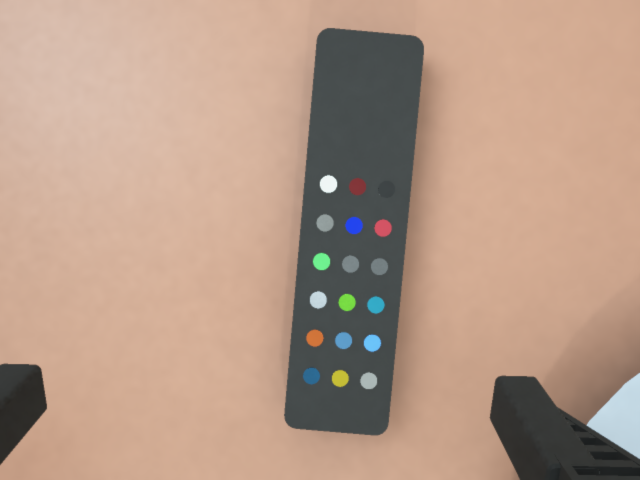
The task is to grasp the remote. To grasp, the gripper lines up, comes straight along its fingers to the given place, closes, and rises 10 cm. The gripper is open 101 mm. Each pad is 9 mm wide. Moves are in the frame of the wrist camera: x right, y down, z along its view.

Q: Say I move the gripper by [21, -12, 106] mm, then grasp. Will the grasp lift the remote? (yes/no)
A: yes
